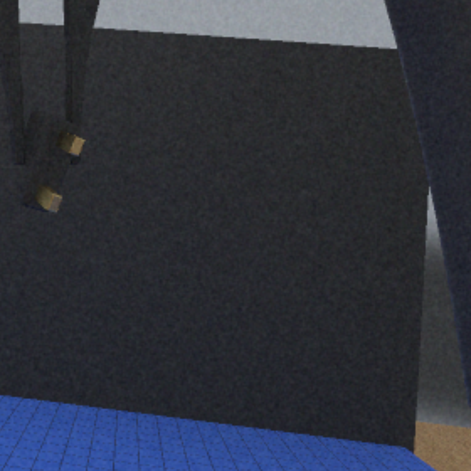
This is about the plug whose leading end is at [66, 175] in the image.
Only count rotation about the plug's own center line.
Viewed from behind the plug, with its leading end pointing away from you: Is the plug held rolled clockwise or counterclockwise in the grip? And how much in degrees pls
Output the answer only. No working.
Counterclockwise, 19 deg

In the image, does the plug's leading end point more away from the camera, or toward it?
Toward

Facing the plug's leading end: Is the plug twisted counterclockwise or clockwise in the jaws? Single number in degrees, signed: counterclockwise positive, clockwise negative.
-19

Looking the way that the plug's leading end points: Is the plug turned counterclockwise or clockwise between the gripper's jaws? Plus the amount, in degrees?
Counterclockwise, 19 deg
